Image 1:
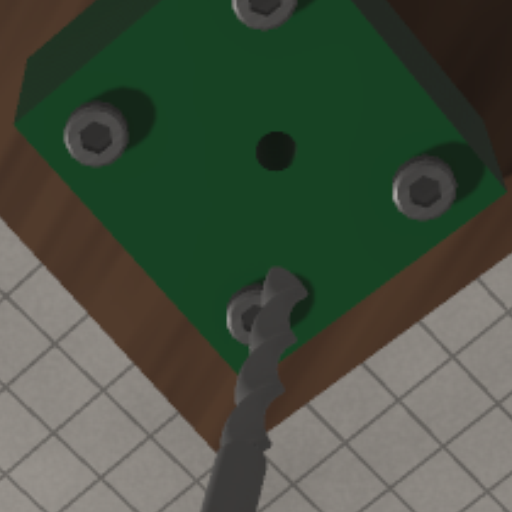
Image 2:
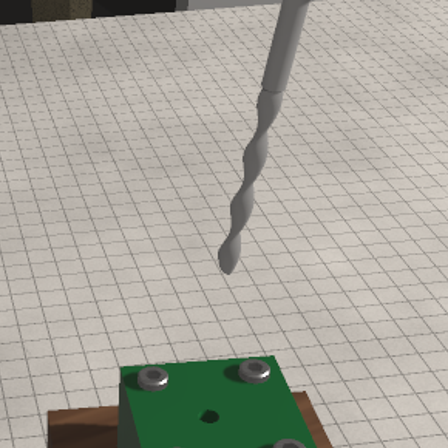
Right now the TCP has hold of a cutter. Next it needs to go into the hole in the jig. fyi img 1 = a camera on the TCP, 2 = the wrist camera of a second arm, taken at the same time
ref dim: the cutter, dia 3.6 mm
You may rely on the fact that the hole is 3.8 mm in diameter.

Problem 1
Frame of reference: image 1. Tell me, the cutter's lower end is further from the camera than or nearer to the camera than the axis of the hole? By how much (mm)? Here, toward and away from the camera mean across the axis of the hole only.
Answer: 0.1 mm further
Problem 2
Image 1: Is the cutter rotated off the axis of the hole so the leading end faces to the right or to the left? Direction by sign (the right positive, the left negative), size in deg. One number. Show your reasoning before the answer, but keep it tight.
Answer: Leading end at (287,282)
30 mm back along its center line: (244,447)
If it were straight, that would be at (302,444)
The difference has a component of 57.3 px to the left
At about 14.4 px/mm, that's 57.3 / 14.4 = 4.0 mm
Its tail end leans asin(4.0 / 30) = 8° that way, so its leading end points to the right
So: +8
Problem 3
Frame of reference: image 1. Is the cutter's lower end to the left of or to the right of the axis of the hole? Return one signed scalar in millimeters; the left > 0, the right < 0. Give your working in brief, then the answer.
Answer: Leading end at (287,282), hole at (276,151)
Gap along the axis ≈ 32.0 mm
Pushed straight in, it lands at (275,152)
Its miss has a component of 0.4 px to the left
Scale that way ≈ 10.88 px/mm
Offset = 0.4 / 10.88 = 0.0 mm
So: 0.0
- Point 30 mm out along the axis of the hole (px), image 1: (287,272)
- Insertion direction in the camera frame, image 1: [0.07, -0.49, 0.87]
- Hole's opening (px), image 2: (208,416)
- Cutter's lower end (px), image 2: (224,268)
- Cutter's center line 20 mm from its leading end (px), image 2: (253,162)
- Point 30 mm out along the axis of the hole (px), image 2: (223,278)
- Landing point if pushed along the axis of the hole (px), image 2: (209,416)
